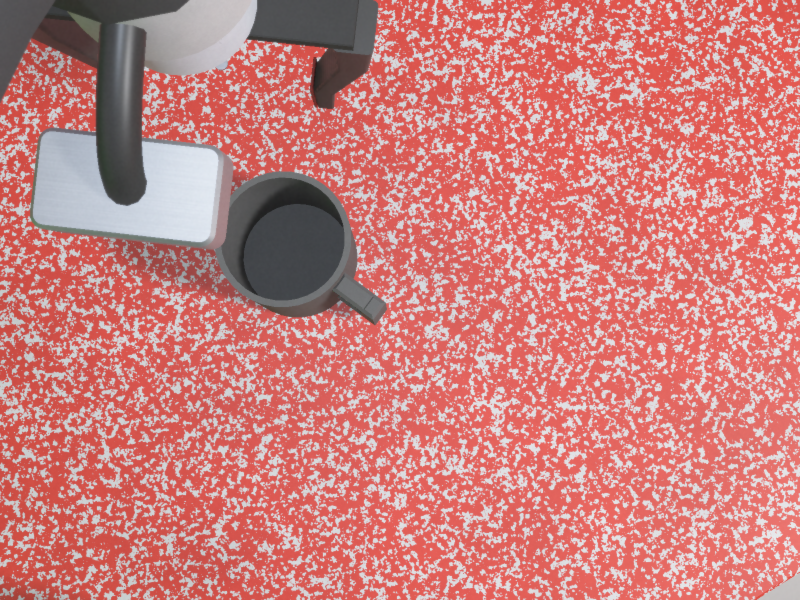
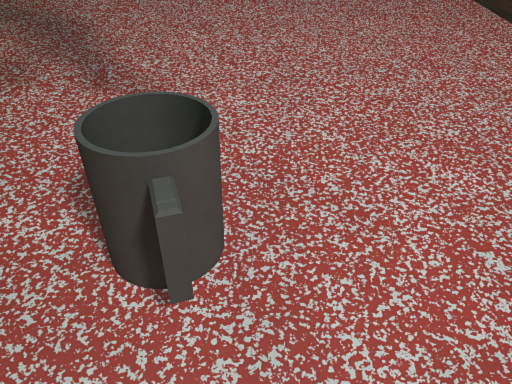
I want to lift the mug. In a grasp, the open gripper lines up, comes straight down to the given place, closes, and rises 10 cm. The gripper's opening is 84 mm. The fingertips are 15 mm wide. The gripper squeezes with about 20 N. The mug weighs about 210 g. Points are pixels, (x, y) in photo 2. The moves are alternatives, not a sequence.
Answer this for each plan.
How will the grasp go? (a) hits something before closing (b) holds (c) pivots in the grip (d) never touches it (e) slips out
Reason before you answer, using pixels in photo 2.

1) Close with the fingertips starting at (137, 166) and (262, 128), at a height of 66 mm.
Way in: clear.
The fingers overlap it by 26 mm from their tips.
Width at the pads: 4 mm
Once gripped, the pads press on it head-on.
Weight: about 210 g
Center of mass: (162, 203), 37 mm horizontally from the middle of where it's gripped
The pads can hold that.
Answer: b

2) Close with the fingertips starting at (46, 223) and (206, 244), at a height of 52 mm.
Way in: clear.
The fingers overlap it by 28 mm from their tips.
Width at the pads: 24 mm
Once gripped, the pads press on it head-on.
Weight: about 210 g
Center of mass: (162, 203), 48 mm horizontally from the middle of where it's gripped
The pads can hold that.
Answer: b

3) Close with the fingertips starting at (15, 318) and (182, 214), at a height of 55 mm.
Way in: a finger hits the mug at (173, 151).
Answer: a

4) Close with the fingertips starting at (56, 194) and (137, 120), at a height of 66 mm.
Way in: clear.
The fingers overlap it by 25 mm from their tips.
They meet a corner or a slope.
That's too steep for friction to hold.
Answer: e

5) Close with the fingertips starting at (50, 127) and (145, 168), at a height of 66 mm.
Way in: clear.
The fingers overlap it by 26 mm from their tips.
Width at the pads: 6 mm
Once gripped, the pads press on it about 10° from head-on.
Weight: about 210 g
Center of mass: (162, 203), 39 mm horizontally from the middle of where it's gripped
The pads can hold that.
Answer: b

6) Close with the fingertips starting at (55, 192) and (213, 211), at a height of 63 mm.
Way in: clear.
The fingers overlap it by 29 mm from their tips.
Width at the pads: 51 mm
Once gripped, the pads press on it head-on.
Weight: about 210 g
Center of mass: (162, 203), 27 mm horizontally from the middle of where it's gripped
The pads can hold that.
Answer: b
